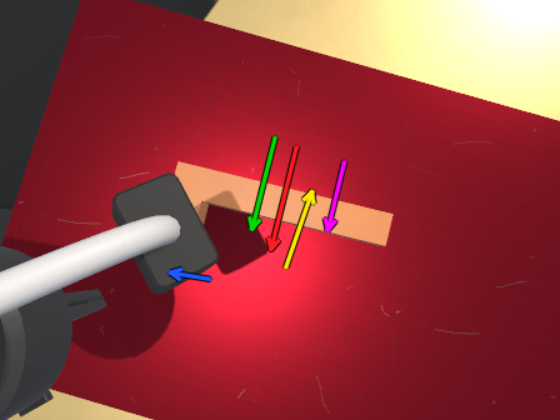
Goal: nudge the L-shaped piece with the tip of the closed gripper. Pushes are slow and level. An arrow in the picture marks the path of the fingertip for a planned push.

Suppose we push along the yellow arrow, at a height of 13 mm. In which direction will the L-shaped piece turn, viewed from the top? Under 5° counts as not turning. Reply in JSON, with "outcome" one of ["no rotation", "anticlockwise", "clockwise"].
{"outcome": "anticlockwise"}
